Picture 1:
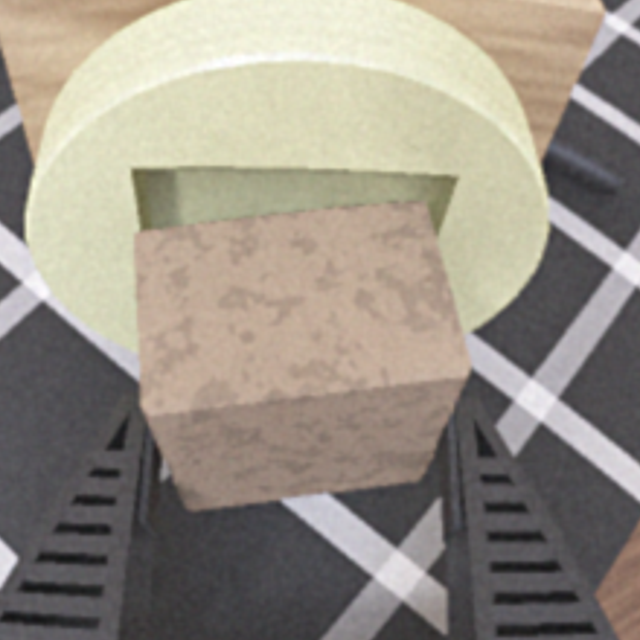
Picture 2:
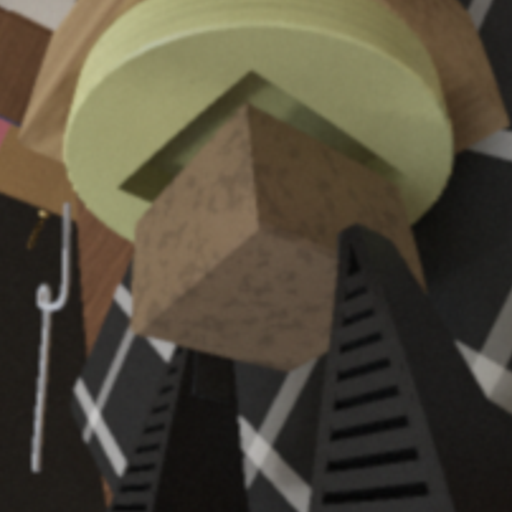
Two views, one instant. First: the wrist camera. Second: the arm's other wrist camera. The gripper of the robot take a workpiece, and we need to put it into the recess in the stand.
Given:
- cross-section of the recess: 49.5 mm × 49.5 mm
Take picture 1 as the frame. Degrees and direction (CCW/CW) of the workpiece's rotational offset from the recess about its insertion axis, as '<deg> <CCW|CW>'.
4 CCW
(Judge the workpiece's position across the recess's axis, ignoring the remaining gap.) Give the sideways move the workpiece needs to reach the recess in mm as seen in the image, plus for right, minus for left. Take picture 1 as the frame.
+1 mm
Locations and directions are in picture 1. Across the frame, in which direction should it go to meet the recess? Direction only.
right
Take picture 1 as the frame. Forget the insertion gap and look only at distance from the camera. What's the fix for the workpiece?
Move it toward the camera.
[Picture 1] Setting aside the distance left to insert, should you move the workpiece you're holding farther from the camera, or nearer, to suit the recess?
Nearer
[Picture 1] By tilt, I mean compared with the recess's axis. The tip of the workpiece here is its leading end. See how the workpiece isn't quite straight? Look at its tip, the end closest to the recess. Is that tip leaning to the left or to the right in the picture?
Left
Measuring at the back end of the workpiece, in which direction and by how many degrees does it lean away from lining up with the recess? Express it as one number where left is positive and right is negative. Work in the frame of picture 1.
-7°
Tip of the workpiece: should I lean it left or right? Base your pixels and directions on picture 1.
Right.
